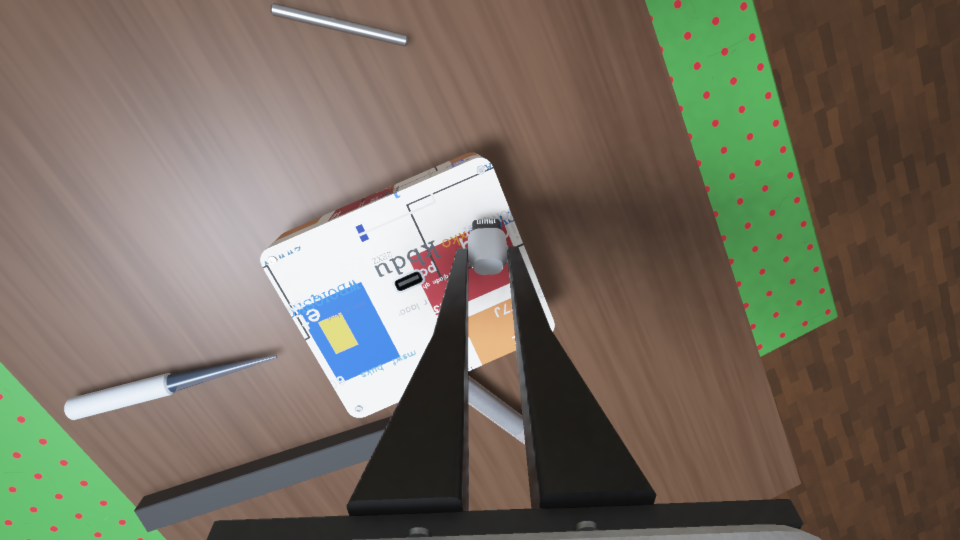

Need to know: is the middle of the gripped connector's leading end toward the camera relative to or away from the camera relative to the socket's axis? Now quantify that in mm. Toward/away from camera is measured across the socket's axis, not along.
toward, 17.8 mm

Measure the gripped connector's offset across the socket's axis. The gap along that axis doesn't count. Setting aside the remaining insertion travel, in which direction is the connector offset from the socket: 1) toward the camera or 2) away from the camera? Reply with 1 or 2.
1

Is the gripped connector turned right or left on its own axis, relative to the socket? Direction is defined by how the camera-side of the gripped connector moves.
right

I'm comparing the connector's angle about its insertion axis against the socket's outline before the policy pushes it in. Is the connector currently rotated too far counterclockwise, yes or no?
No.

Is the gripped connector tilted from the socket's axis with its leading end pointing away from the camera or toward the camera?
toward

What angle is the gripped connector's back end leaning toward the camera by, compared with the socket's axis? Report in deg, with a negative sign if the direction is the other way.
-16

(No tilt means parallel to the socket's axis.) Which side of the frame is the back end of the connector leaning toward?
Left

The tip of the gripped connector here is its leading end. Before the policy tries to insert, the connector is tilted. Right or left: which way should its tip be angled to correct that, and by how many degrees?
Left, 11 degrees
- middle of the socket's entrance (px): (408, 281)
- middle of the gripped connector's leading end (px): (486, 224)
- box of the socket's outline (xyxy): [394, 271, 422, 291]
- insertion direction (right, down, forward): [-0.14, -0.29, 0.95]
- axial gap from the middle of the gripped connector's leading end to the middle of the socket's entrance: 5.0 mm
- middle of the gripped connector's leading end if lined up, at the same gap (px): (408, 284)
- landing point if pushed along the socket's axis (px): (484, 222)
